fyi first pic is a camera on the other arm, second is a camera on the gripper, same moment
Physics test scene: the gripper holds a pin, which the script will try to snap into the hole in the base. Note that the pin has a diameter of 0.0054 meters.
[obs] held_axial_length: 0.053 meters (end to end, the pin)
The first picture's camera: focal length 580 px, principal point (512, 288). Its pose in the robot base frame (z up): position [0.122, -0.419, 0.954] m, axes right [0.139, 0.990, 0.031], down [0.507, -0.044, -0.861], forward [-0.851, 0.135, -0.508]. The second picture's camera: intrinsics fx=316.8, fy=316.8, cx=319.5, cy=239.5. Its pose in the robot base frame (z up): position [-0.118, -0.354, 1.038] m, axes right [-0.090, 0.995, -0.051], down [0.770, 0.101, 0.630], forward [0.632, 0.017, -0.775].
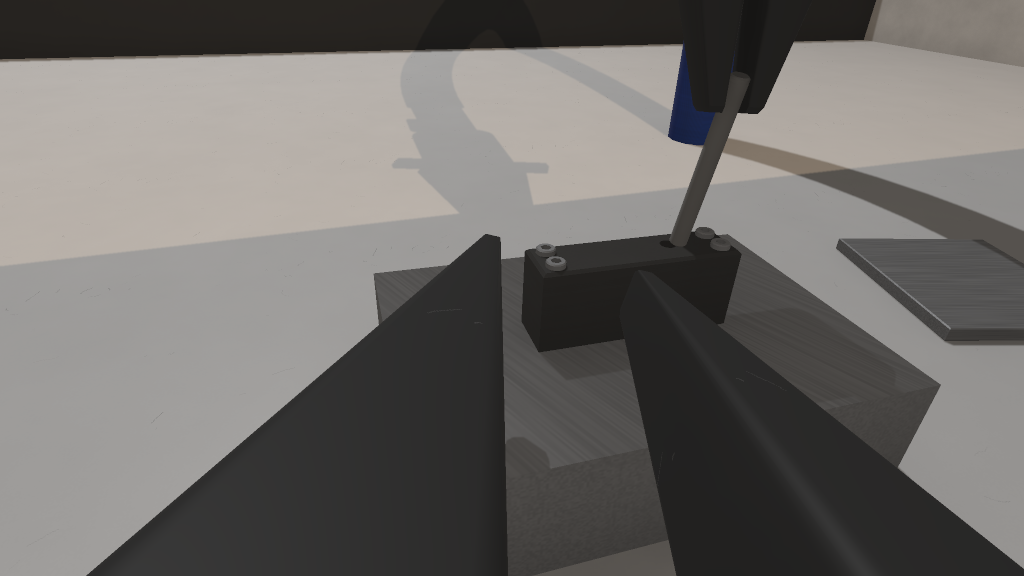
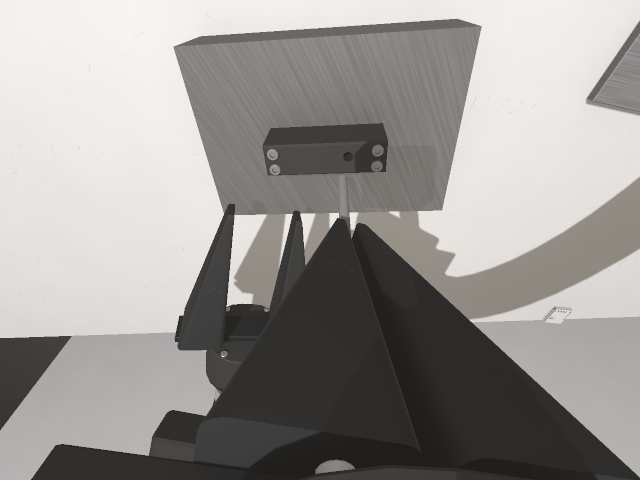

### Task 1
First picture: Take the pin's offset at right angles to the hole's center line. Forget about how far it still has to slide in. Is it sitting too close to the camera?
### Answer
Yes

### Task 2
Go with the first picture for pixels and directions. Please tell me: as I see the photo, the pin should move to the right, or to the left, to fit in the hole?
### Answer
To the left

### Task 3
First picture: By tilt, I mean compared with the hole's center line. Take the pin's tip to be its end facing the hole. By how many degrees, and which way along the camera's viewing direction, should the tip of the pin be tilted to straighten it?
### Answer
8.4° toward the camera

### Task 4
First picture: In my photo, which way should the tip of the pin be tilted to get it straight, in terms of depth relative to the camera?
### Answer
Toward the camera

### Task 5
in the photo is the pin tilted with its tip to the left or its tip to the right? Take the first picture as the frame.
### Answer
left

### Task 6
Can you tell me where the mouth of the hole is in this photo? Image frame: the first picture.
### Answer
(667, 244)

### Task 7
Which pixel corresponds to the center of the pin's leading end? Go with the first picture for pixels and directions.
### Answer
(677, 242)

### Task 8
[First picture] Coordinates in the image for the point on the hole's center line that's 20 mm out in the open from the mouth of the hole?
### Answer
(678, 187)

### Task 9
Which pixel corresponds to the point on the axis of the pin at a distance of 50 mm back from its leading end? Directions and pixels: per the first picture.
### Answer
(735, 87)

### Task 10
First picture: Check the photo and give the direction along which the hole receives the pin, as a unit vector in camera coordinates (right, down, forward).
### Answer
[-0.03, 0.86, 0.51]

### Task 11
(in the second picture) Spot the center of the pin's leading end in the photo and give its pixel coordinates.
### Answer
(342, 178)

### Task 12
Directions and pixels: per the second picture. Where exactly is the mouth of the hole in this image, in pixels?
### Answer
(348, 156)

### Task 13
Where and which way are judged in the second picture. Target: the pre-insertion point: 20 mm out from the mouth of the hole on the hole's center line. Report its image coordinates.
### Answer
(348, 173)

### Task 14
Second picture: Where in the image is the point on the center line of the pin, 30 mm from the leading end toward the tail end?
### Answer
(344, 216)

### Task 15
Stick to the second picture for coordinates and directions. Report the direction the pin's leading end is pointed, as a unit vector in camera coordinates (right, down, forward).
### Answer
[0.01, -0.77, 0.64]

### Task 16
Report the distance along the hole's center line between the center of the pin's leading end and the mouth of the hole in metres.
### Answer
0.006 m

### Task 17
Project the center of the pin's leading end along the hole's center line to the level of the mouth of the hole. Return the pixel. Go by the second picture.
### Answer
(342, 173)

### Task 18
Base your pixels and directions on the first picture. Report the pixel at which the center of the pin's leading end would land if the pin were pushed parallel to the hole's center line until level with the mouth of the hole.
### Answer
(674, 258)
